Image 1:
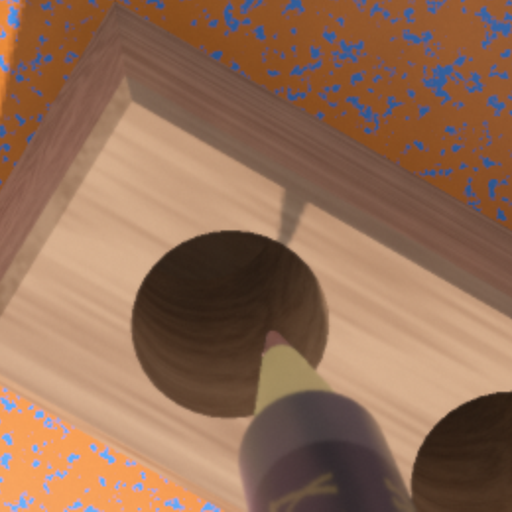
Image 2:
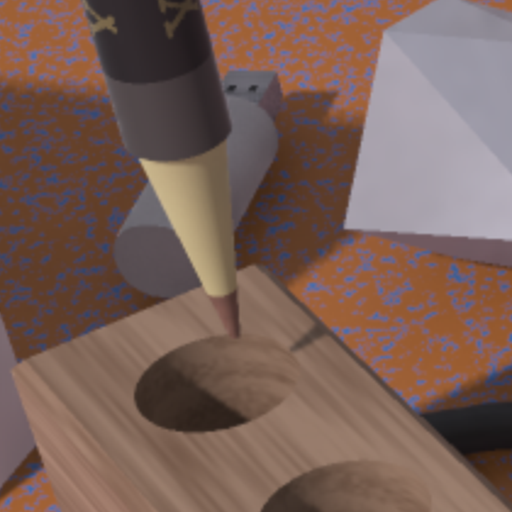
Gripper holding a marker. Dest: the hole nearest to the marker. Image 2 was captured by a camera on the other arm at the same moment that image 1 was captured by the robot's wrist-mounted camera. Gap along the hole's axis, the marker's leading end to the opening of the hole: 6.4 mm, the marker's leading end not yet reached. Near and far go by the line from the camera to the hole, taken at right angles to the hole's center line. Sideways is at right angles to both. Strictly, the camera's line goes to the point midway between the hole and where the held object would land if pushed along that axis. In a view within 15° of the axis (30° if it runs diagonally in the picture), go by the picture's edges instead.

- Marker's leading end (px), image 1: (272, 336)
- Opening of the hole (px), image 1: (229, 325)
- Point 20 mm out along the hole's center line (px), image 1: (250, 406)
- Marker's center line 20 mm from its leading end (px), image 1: (301, 423)
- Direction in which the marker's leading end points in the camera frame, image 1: [0.03, -0.19, 0.98]
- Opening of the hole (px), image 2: (217, 382)
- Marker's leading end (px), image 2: (235, 336)
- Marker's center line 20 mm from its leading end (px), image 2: (193, 187)
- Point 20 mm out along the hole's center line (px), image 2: (175, 237)
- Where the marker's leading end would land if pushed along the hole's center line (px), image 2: (247, 381)
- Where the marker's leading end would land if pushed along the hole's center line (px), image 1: (265, 313)

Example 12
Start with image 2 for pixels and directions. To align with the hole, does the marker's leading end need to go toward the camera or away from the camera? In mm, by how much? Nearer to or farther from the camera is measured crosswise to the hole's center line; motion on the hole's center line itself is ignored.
1.3 mm away

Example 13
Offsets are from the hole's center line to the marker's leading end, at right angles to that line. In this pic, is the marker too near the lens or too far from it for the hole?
Too near

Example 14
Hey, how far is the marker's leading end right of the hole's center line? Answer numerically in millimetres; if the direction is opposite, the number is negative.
+3.3

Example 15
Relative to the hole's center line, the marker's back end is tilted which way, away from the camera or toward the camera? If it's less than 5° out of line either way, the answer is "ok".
ok
